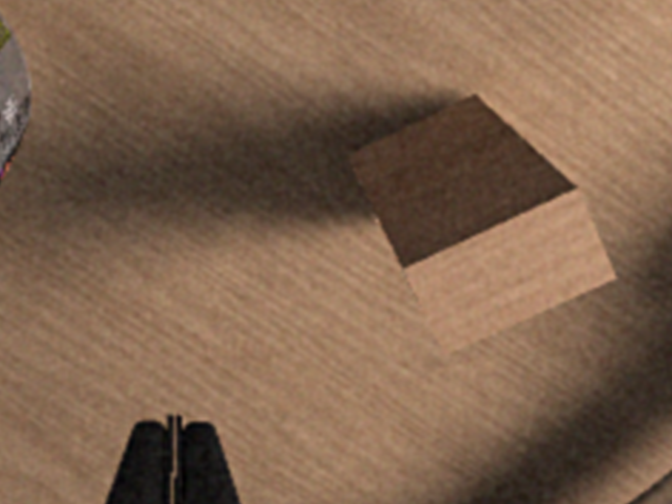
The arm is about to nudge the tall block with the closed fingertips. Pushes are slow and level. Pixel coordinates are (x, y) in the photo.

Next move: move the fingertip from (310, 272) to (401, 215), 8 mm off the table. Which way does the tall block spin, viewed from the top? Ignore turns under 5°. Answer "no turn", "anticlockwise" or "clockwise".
anticlockwise

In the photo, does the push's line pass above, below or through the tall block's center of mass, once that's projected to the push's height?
Below it

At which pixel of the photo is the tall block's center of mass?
(462, 208)

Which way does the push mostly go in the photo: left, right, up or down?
right
